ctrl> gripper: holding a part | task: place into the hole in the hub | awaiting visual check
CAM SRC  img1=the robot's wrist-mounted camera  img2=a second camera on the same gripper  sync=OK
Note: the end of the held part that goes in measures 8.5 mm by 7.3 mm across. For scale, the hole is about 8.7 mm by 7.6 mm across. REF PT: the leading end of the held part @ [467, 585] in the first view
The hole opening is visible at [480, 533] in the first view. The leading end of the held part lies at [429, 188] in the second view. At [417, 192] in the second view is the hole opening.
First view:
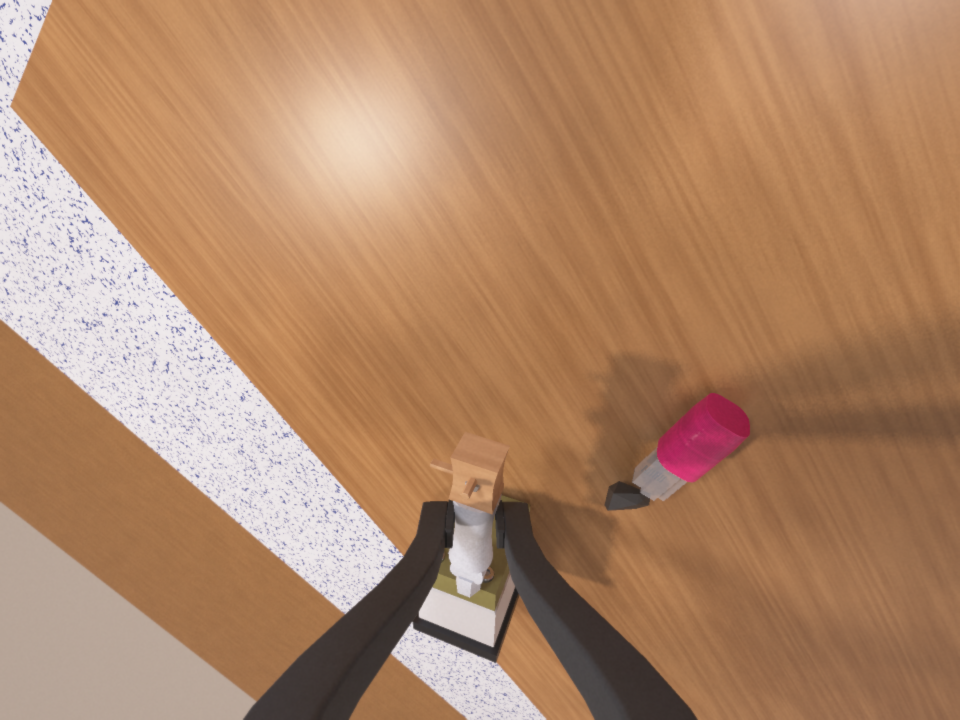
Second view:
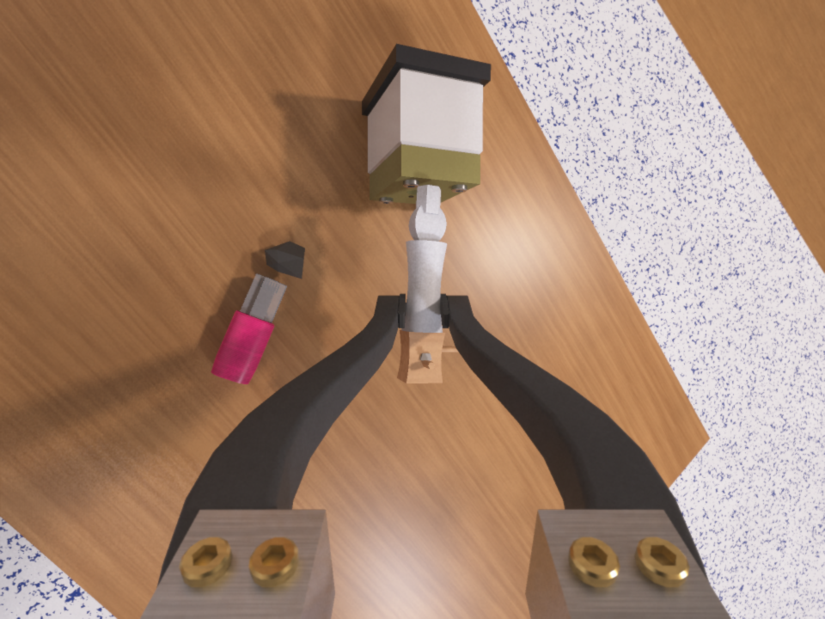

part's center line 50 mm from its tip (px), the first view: [477, 487]
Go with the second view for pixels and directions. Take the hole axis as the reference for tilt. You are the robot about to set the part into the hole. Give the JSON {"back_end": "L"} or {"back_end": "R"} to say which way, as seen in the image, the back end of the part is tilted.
{"back_end": "L"}
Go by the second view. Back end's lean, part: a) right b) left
b
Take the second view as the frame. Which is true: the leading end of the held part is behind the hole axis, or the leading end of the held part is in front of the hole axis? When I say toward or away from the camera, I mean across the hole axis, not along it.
in front
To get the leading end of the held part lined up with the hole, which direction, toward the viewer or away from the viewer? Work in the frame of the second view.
away
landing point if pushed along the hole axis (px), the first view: [467, 591]
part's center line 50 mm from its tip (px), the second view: [421, 338]
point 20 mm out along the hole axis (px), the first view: [480, 498]
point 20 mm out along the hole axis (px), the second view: [417, 245]
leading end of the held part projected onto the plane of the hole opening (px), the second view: [429, 176]
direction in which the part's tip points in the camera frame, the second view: [0.05, -1.00, -0.01]
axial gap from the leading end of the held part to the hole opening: 4 mm
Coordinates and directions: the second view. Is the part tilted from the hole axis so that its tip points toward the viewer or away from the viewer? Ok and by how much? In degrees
away, 1 degree
